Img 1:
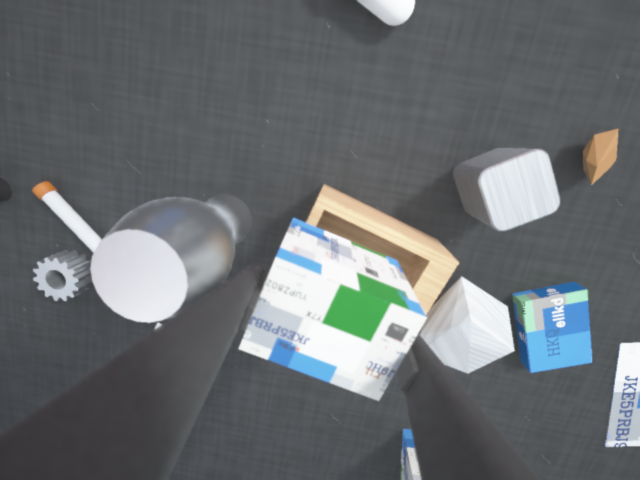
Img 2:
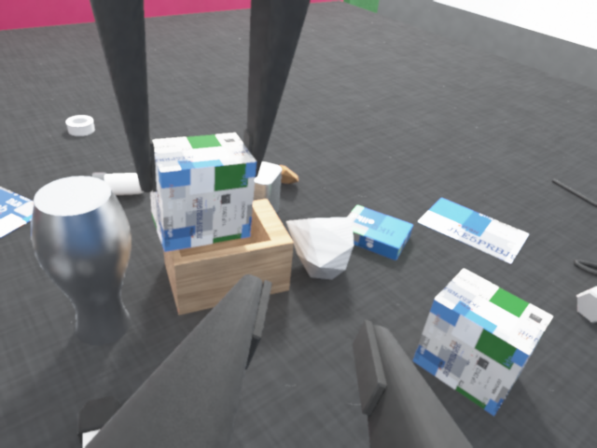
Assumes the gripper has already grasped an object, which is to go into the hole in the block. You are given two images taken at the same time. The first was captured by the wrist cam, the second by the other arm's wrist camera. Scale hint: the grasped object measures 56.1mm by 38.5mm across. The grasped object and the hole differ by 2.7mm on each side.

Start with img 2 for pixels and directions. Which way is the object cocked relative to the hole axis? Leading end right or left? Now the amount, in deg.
left, 2 degrees
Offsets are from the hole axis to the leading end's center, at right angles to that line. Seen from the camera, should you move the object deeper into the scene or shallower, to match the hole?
Deeper
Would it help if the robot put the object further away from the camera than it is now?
Yes
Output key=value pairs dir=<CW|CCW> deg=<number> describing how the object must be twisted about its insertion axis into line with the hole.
dir=CW deg=3
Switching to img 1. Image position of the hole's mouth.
(358, 270)
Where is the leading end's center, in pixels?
(330, 272)
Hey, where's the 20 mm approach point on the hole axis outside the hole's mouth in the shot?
(359, 285)
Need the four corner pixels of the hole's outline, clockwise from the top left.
(324, 209), (430, 260), (389, 327), (289, 280)
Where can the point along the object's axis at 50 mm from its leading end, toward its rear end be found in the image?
(330, 323)
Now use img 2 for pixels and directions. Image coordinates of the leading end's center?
(200, 226)
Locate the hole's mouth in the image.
(219, 229)
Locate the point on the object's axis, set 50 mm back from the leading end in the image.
(201, 161)
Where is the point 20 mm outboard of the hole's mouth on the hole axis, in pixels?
(219, 205)
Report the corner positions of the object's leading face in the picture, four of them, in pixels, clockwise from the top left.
(152, 217), (231, 205), (250, 236), (164, 252)
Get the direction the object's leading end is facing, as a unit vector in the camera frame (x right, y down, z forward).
[-0.12, 0.80, 0.58]
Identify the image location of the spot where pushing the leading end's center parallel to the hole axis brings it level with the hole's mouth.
(201, 236)
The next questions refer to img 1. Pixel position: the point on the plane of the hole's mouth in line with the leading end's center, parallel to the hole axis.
(331, 267)
